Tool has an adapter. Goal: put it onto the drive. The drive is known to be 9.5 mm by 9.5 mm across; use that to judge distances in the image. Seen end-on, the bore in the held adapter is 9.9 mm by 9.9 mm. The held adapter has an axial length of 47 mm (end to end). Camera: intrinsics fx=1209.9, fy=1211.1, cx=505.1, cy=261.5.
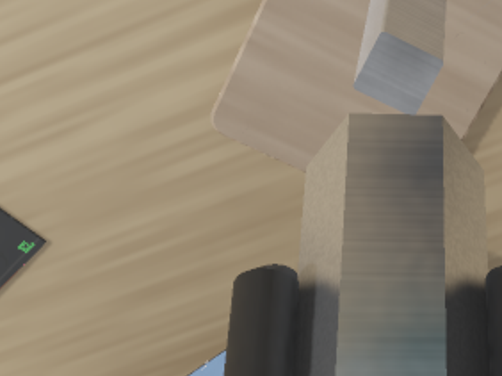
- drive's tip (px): (398, 74)
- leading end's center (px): (395, 167)
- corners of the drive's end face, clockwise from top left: (381, 29), (445, 61), (413, 117), (351, 87)
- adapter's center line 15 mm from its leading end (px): (393, 262)
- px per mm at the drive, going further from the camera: 6.8
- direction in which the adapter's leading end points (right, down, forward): [-0.04, -0.79, 0.62]
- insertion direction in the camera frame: [-0.02, -0.53, 0.85]
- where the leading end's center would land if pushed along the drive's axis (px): (403, 98)

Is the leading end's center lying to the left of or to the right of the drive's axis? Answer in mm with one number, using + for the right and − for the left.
1.1

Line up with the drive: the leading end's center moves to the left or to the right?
left

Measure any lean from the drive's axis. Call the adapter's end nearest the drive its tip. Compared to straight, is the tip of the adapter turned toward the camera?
Yes

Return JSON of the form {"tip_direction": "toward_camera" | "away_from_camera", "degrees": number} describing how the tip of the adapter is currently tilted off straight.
{"tip_direction": "toward_camera", "degrees": 19}

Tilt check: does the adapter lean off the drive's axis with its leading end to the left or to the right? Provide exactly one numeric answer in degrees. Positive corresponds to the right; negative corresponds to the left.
-4

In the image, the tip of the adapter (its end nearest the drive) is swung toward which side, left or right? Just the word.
left

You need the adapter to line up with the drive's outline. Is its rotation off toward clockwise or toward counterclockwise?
It's off toward counterclockwise.

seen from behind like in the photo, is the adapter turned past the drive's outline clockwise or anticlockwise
anticlockwise
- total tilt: 20 degrees
